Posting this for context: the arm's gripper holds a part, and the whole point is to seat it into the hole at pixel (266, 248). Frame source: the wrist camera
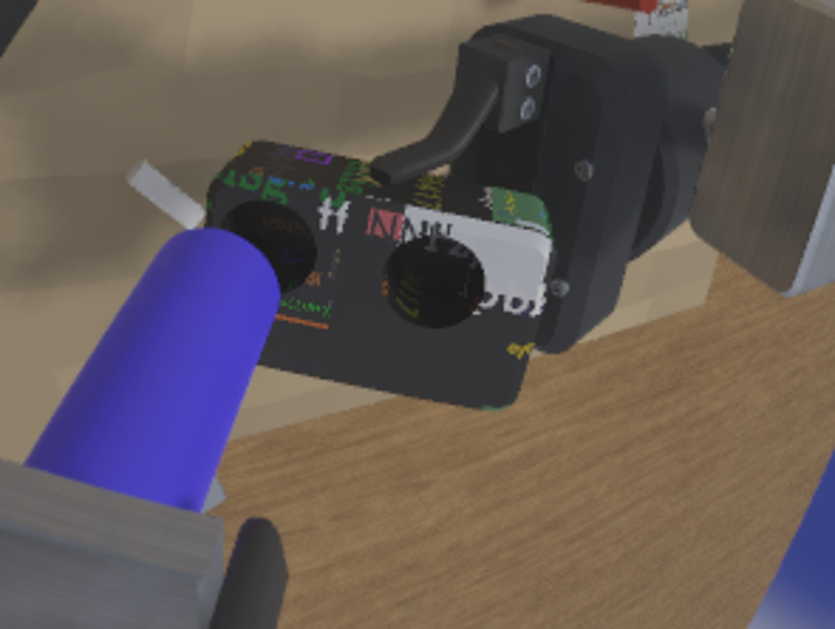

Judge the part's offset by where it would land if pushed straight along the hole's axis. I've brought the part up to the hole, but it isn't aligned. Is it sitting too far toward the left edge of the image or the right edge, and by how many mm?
The right edge, 6 mm
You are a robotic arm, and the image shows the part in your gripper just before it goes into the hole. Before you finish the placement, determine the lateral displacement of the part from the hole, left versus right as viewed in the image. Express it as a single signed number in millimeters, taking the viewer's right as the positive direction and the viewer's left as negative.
+6 mm
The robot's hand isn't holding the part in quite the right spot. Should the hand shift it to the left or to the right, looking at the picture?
It should shift it to the left.
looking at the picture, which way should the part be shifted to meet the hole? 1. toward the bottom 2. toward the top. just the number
1
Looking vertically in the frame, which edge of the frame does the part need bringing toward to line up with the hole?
The bottom edge
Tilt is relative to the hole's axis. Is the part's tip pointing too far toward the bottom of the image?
No
